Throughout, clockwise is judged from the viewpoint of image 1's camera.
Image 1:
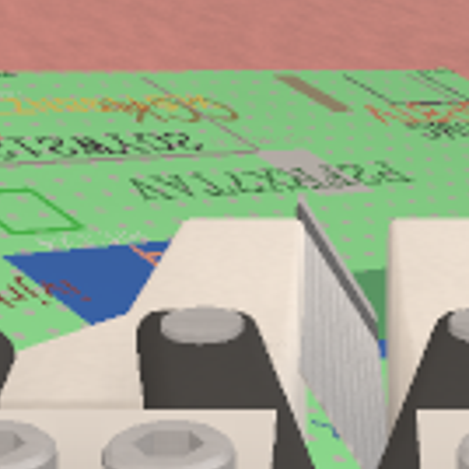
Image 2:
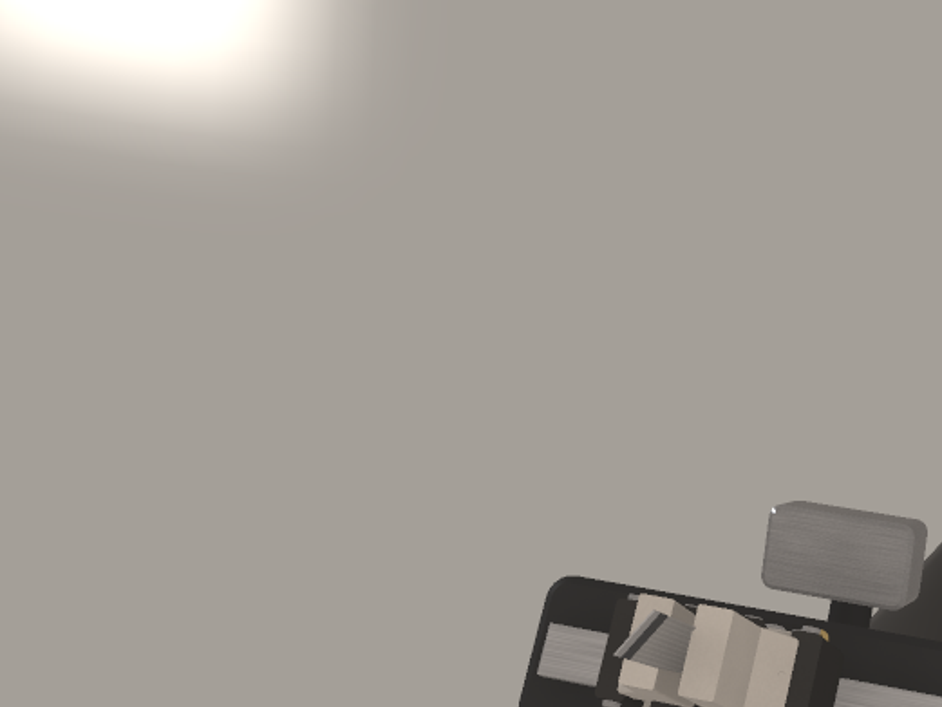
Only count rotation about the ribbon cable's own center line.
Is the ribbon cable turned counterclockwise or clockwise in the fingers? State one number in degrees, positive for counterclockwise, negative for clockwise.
31
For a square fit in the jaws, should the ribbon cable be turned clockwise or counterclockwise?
clockwise
